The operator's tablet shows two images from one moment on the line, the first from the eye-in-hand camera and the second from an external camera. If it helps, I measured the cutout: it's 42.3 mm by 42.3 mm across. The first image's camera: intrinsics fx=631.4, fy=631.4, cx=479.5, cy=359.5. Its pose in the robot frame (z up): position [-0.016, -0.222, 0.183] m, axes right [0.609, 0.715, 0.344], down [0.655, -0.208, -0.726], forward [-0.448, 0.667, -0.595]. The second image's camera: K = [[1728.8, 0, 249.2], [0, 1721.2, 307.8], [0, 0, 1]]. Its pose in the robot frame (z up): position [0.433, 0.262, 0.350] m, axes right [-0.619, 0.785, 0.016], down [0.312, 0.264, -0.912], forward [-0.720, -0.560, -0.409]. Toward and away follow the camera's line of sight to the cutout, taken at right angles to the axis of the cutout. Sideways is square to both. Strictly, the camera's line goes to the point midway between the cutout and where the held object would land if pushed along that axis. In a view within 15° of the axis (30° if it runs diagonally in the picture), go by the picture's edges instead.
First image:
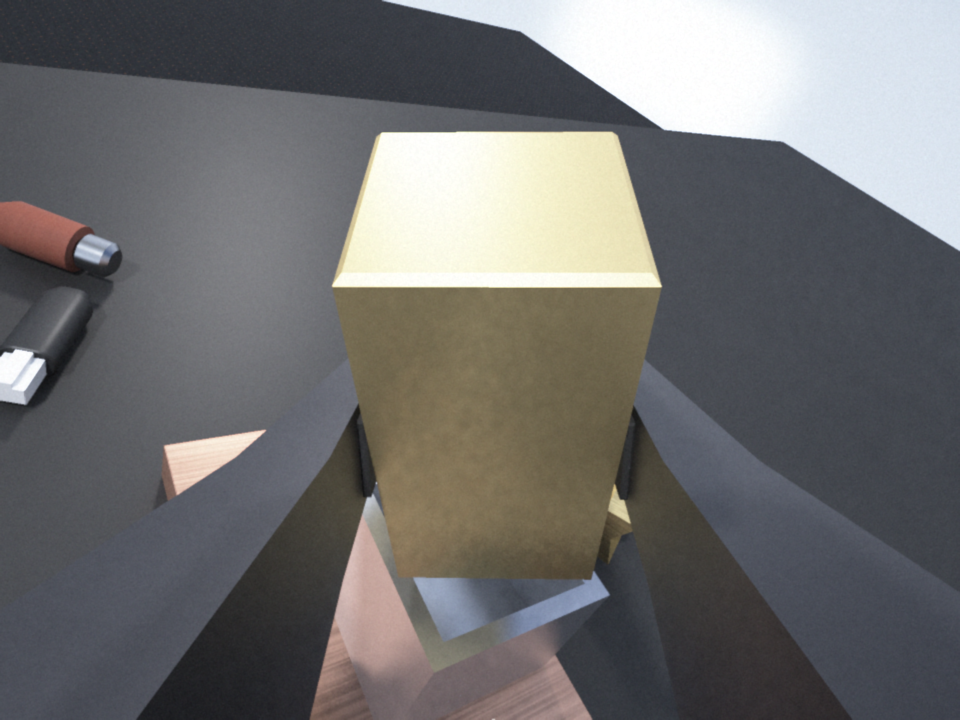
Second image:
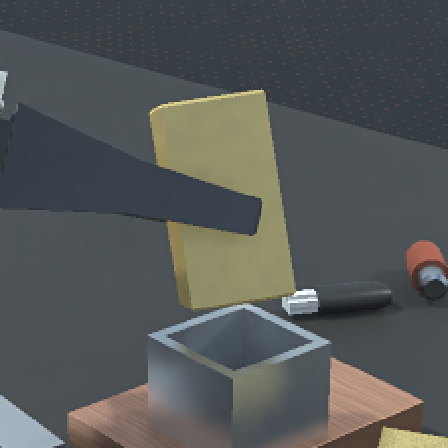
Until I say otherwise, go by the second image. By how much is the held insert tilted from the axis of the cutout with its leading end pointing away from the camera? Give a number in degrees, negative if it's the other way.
-20
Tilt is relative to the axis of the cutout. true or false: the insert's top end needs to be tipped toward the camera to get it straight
true
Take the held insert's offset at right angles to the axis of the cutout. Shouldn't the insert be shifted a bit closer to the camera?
Yes
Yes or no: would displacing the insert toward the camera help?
Yes
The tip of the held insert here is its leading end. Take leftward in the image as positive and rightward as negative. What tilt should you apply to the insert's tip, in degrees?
10°
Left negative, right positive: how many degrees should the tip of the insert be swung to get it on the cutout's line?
-10°
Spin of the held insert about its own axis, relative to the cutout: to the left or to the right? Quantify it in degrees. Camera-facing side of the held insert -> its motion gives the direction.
Left, 31°
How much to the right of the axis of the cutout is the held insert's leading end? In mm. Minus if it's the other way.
-1
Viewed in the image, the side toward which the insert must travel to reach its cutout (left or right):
Right
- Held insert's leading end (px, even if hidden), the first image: (494, 498)
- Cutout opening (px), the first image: (477, 534)
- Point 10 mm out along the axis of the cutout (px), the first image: (491, 511)
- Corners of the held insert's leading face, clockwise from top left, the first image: (420, 433), (570, 434), (584, 576), (405, 574)
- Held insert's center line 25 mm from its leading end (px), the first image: (495, 431)
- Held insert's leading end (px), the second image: (236, 301)
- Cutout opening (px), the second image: (238, 338)
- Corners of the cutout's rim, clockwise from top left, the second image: (164, 335), (243, 308), (313, 341), (233, 371)
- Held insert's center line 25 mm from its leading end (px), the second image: (227, 239)
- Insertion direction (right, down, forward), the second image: [-0.02, 0.91, 0.41]
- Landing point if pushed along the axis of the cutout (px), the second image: (236, 337)
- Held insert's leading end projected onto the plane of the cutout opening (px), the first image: (472, 536)
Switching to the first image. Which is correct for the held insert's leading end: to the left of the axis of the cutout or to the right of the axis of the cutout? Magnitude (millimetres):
Left, 1 mm
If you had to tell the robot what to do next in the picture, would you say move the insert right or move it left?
I'd say move it right.
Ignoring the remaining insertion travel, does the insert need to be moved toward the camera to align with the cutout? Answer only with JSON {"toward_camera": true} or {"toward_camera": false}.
{"toward_camera": false}
